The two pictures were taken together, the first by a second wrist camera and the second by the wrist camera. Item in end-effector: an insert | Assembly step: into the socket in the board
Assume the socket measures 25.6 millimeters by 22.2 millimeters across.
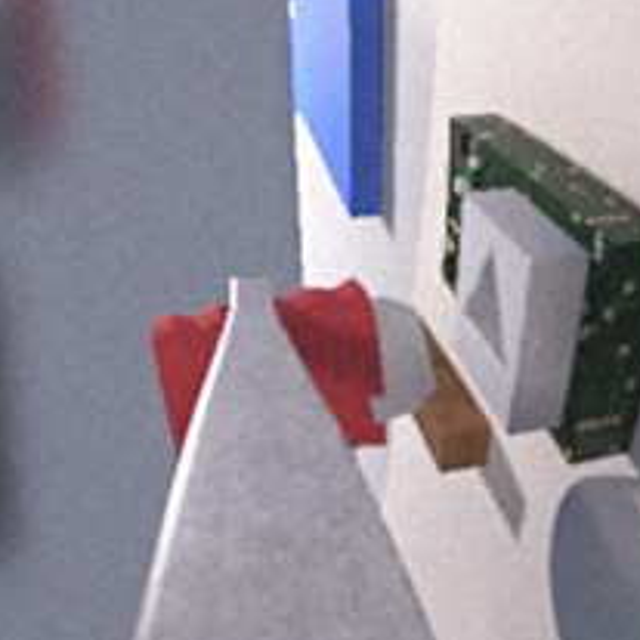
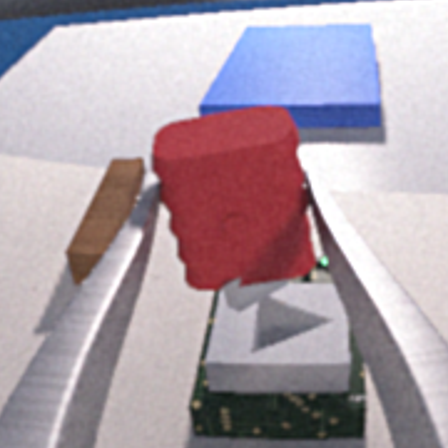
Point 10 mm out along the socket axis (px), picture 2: (278,296)
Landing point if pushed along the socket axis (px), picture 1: (486,341)
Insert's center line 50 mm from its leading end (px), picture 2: (222,140)
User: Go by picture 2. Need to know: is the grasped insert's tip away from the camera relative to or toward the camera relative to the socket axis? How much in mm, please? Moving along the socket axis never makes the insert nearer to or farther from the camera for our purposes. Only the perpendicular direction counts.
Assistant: Toward, 1.1 mm
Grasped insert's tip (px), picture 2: (255,289)
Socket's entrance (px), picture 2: (280,321)
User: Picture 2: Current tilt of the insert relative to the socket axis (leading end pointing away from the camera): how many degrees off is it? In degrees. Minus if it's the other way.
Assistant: 5
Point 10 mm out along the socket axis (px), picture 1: (441,317)
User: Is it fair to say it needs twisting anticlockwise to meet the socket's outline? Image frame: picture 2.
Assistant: No
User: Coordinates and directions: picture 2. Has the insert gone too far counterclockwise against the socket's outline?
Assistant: Yes
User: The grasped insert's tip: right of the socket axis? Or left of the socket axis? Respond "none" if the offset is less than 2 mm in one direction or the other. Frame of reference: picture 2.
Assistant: Left
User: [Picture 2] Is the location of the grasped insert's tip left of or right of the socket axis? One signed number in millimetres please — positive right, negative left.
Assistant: -6.4
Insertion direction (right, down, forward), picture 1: [0.99, -0.09, 0.05]
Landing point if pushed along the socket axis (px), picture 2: (258,325)
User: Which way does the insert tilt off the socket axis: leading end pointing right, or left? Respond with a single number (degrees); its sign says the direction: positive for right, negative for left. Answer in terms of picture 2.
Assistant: 5
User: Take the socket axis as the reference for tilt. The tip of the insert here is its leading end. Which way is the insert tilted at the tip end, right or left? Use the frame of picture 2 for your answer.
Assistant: Right
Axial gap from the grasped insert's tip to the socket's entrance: 14.7 mm
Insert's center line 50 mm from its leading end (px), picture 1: (180,404)
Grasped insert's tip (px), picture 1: (420,350)
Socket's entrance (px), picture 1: (485,311)
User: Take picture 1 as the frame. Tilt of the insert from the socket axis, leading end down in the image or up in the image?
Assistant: Up
